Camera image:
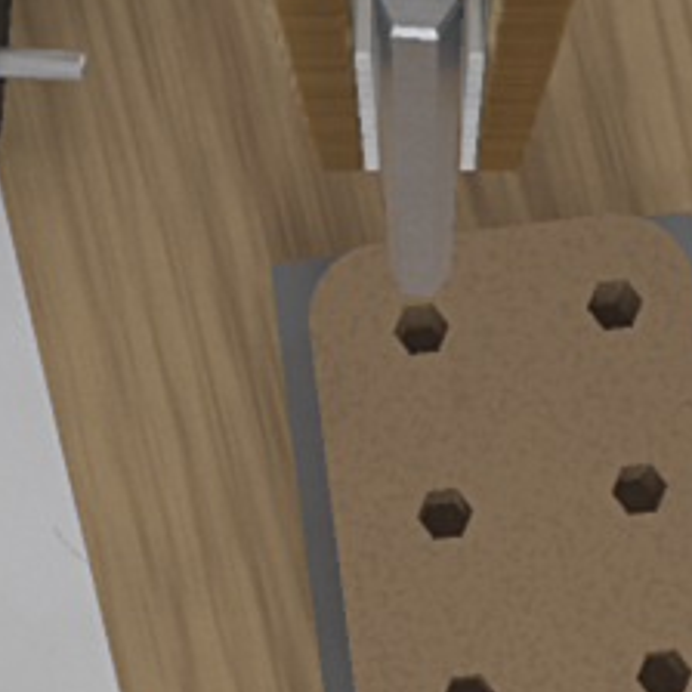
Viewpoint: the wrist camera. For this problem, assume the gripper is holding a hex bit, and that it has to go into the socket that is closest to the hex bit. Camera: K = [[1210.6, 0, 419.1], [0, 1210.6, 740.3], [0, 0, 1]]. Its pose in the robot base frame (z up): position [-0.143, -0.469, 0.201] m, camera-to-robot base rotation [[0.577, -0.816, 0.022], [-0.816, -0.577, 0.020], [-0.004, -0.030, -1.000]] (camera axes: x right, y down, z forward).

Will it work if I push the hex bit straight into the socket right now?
Not yet. Turn the hex bit 12 deg counterclockwise, as seen from its top. Then guide it straight in.
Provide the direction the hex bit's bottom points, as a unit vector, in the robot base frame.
[-0.01, -0.01, -1.00]
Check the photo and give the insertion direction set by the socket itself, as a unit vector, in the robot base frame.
[0.00, 0.00, -1.00]
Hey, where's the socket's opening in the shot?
[421, 329]
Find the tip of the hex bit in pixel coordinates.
[420, 270]
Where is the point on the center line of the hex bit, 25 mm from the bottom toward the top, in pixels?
[419, 174]
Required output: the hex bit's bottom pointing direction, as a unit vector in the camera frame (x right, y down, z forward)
[0.00, 0.04, 1.00]
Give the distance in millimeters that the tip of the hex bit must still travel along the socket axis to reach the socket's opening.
21 mm
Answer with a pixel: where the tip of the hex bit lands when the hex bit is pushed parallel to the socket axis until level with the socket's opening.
[420, 329]
